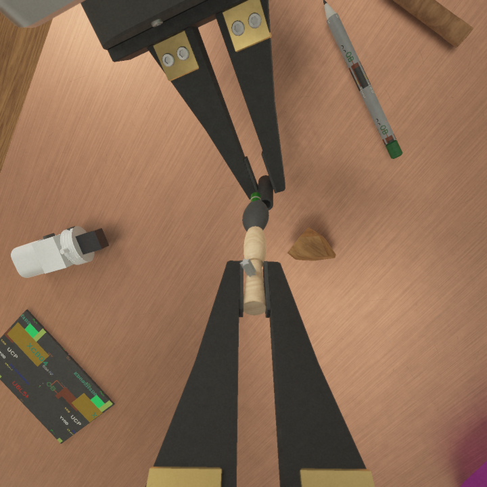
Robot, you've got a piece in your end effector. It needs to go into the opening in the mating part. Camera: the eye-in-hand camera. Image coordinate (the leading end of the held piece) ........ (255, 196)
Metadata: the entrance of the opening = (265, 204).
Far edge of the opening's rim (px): (264, 209)
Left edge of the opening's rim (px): (259, 204)
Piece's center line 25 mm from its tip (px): (255, 228)
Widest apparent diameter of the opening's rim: 11 px
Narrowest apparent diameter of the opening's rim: 9 px
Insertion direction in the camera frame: [0.06, -0.66, 0.75]
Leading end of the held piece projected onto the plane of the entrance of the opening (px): (256, 190)

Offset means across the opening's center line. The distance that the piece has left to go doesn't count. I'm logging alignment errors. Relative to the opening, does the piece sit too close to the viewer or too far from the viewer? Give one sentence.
It sits too close to the viewer.

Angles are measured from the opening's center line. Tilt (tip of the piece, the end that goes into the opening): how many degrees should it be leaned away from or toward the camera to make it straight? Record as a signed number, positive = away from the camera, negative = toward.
3°

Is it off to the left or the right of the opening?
left

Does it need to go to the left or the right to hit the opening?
right

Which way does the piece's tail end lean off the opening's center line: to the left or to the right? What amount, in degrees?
1° right
